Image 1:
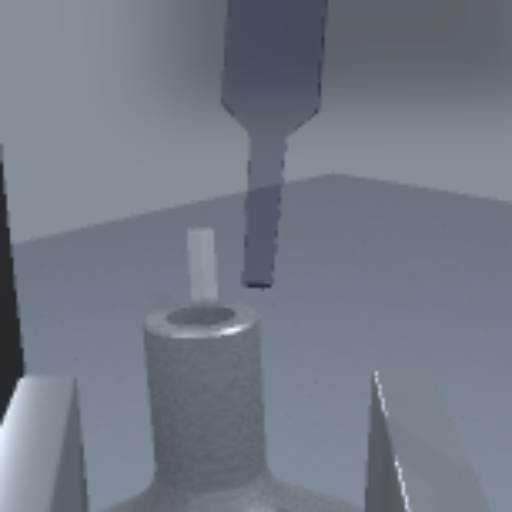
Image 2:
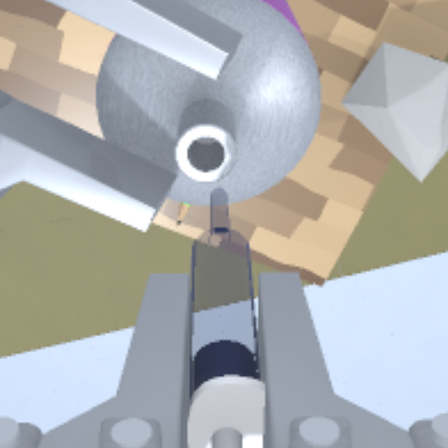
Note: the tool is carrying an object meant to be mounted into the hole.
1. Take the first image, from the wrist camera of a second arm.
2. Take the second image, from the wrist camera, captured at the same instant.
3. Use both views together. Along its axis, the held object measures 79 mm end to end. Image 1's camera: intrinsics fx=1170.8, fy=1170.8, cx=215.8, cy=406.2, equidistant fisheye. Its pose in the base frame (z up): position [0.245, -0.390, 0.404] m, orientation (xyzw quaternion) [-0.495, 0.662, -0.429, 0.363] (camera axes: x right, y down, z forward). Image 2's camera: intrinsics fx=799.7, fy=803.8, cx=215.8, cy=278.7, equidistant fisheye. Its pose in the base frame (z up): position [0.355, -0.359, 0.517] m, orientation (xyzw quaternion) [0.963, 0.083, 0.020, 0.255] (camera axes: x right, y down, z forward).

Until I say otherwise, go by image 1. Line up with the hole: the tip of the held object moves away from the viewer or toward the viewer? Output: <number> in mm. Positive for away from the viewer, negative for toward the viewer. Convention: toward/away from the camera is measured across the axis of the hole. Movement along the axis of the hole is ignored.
-5.6
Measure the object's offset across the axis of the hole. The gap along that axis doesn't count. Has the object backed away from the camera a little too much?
Yes
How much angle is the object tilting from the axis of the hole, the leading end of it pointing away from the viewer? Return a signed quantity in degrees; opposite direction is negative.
-4
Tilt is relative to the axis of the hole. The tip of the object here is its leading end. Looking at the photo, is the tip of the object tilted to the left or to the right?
To the left.
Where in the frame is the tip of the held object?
[257, 285]
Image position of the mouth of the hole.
[200, 315]
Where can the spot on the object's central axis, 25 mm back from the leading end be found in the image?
[273, 59]
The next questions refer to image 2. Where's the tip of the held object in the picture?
[218, 194]
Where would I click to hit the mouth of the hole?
[206, 154]
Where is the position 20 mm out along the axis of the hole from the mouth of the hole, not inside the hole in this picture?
[204, 193]
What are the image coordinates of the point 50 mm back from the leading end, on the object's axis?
[224, 368]
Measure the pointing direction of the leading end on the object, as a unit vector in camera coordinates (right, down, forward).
[-0.02, -0.61, 0.79]
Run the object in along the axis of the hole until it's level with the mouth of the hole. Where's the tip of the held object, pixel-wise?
[218, 191]
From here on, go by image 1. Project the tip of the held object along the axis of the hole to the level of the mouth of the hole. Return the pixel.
[258, 297]
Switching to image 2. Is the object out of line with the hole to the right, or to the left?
right
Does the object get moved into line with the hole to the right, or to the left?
left
